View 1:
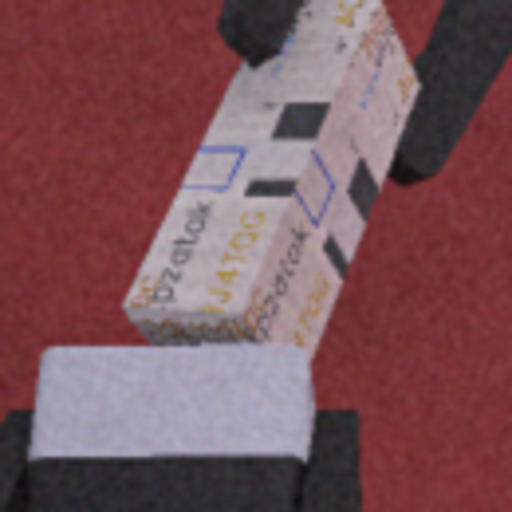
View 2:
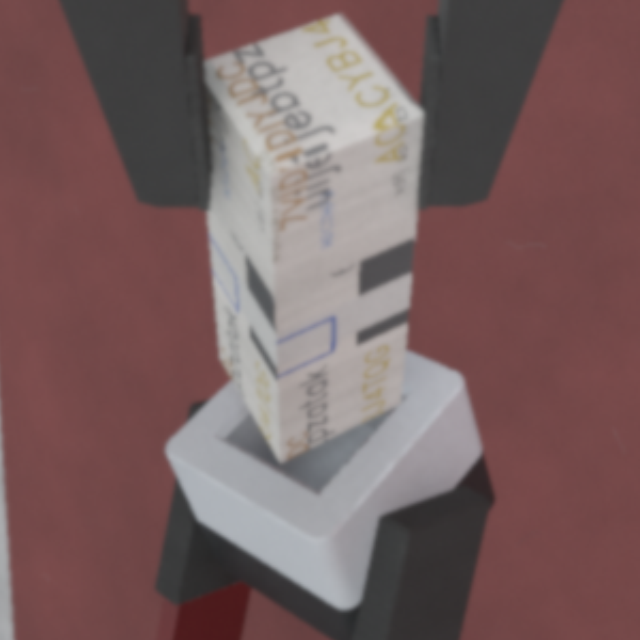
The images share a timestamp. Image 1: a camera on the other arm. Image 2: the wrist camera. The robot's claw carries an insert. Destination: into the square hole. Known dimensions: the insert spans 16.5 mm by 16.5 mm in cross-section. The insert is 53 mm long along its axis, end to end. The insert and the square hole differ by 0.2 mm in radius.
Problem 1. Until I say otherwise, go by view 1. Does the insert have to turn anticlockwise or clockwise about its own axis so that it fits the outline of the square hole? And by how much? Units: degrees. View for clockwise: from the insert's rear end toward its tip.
Anticlockwise, 21°
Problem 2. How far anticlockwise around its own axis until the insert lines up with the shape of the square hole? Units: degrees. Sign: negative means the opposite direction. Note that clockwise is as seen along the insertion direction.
21
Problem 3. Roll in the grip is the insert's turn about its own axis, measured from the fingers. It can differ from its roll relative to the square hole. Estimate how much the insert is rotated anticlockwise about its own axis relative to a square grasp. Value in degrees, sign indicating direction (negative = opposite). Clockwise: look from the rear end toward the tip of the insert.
28
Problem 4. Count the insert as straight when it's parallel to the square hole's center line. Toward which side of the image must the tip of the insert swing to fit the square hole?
Right
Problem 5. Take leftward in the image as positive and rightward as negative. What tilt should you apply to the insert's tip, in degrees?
-18°
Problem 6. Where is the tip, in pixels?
(207, 358)
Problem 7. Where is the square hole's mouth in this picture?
(190, 405)
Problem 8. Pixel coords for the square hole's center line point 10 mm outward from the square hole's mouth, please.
(195, 331)
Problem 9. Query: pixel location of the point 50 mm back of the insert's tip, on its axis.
(342, 56)
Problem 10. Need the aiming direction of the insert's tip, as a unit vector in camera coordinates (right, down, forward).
[-0.29, 0.83, -0.47]
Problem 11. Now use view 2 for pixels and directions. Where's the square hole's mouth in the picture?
(313, 412)
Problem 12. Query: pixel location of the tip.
(309, 386)
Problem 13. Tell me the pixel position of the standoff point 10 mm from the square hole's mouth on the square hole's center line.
(293, 358)
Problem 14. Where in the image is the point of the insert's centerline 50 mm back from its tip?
(308, 104)
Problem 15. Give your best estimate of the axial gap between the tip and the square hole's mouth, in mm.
6.1 mm
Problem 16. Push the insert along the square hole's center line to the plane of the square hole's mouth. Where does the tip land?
(321, 419)
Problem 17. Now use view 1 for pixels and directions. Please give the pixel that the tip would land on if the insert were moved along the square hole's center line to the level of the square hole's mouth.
(205, 403)
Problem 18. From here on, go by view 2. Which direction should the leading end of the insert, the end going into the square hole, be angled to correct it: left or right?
right
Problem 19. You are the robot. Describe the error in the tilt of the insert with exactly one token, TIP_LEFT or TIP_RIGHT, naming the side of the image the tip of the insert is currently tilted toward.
TIP_LEFT
